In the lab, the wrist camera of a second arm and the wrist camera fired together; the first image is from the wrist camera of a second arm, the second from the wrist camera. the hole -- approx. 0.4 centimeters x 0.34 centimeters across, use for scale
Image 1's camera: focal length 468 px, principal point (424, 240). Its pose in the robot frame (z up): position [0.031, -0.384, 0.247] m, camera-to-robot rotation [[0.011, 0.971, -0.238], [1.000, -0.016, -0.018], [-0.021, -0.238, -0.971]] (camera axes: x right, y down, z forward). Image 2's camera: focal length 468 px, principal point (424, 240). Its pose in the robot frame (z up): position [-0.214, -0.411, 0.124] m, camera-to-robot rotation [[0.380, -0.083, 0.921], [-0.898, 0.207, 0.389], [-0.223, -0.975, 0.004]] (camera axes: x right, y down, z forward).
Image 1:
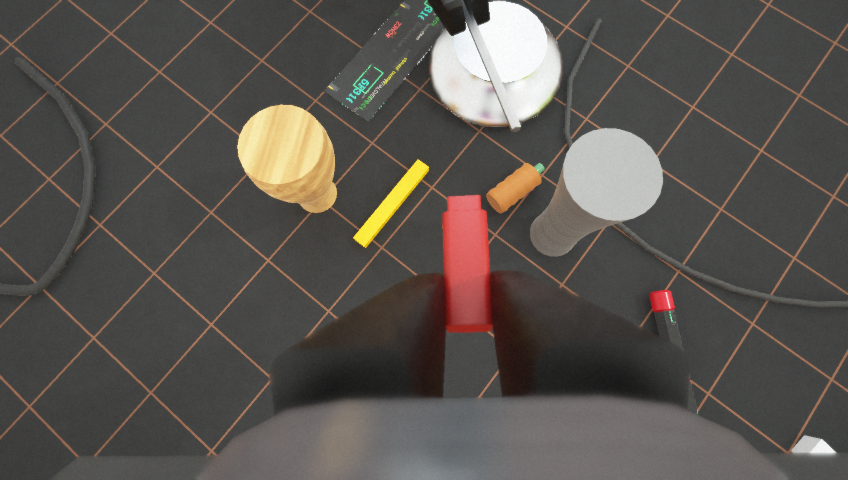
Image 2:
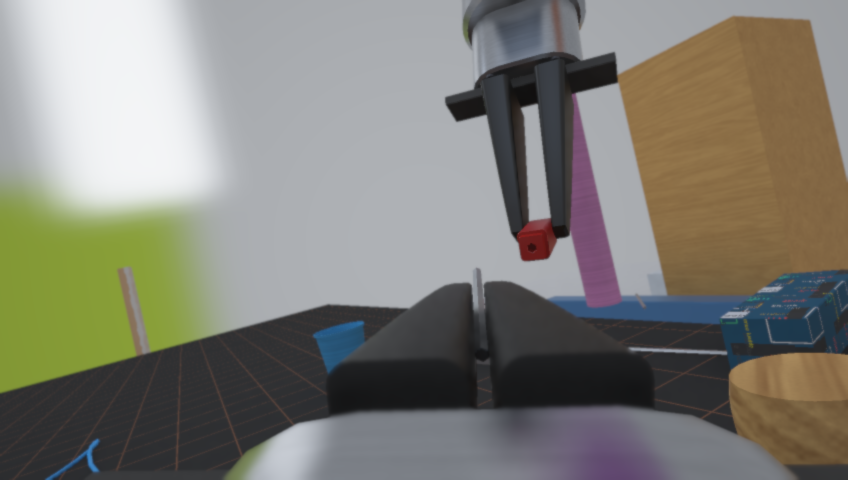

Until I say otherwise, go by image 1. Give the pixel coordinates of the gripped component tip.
(516, 129)

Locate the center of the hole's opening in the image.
(464, 203)

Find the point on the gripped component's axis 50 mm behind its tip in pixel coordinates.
(469, 19)

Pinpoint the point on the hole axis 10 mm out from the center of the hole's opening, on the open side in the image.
(462, 173)

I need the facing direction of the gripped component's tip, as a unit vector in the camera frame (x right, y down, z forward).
[0.27, 0.89, -0.37]

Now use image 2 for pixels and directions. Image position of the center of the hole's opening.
(531, 248)

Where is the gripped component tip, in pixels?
(476, 271)

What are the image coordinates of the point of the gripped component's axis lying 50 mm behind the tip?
(479, 312)

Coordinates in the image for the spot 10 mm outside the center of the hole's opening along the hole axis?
(528, 253)

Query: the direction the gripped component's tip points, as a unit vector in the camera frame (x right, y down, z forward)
[0.10, -0.16, 0.98]

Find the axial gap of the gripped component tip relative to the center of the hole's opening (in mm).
25.9 mm

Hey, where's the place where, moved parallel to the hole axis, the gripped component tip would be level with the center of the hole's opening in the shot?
(491, 256)

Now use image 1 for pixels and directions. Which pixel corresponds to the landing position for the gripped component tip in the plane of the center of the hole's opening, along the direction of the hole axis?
(523, 202)

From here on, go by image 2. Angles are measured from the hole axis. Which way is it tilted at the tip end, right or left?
left

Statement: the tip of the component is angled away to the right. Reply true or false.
false

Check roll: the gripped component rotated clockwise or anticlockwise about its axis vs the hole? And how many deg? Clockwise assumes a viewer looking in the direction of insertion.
Unclear from this view: probably between 21° clockwise and 9° anticlockwise. A closer look or another angle would help.

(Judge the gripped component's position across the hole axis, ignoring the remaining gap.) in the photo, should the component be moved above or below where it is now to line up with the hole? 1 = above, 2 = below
1

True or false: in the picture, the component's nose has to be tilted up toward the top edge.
True

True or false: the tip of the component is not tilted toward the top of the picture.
True

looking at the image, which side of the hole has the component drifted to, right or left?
left
